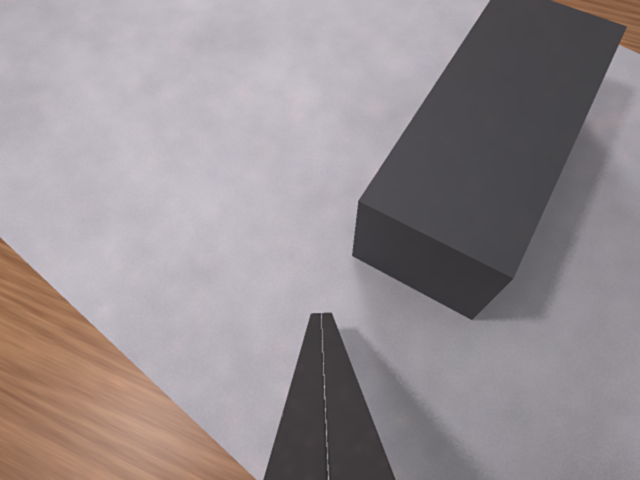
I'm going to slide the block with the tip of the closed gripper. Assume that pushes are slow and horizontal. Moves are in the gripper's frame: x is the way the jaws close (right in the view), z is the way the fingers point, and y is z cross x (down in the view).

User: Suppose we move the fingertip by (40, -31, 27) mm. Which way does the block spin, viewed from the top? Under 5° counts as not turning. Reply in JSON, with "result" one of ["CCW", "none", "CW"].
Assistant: {"result": "none"}

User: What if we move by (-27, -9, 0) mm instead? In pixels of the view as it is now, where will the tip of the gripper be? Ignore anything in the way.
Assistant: (250, 310)

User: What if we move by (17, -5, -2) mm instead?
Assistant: (366, 316)
